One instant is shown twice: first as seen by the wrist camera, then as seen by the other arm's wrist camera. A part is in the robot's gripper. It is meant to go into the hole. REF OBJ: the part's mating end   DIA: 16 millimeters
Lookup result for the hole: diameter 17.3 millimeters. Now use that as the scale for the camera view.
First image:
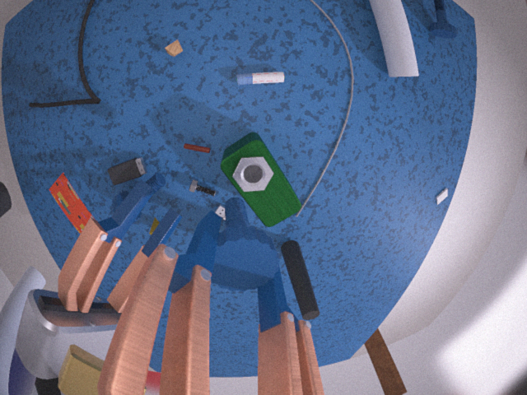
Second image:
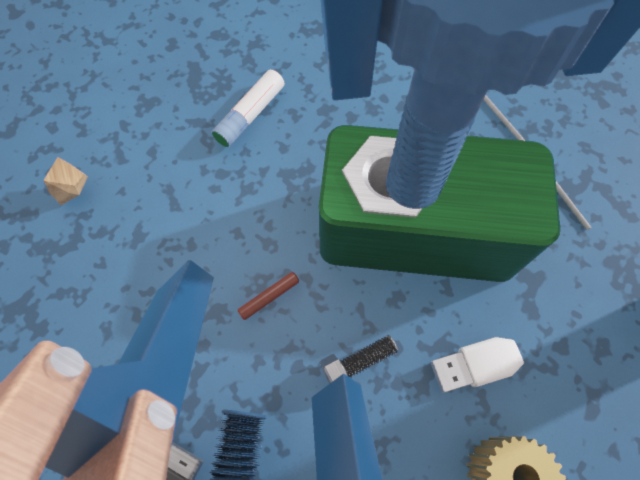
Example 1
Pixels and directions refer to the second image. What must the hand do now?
Swing the part's tail end 4 degrees closer to the camera, pivoting on its tip. Shift the part 7.2 mm left and 19.7 mm farther from the camera. Then guide it straight in.
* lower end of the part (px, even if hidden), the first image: [234, 205]
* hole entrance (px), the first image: [253, 175]
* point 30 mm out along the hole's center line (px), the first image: [255, 189]
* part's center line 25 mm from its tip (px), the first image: [236, 223]
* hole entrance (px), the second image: [392, 173]
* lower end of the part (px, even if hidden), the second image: [412, 186]
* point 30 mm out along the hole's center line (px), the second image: [406, 121]
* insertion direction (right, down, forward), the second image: [0.01, 0.39, 0.92]
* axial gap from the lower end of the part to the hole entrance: 28.2 mm
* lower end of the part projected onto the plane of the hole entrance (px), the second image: [398, 227]
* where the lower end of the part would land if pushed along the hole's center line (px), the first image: [235, 189]
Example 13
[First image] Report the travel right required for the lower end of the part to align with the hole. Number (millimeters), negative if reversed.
16.4
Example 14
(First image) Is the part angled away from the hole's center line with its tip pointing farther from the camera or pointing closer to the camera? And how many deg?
1 degree farther
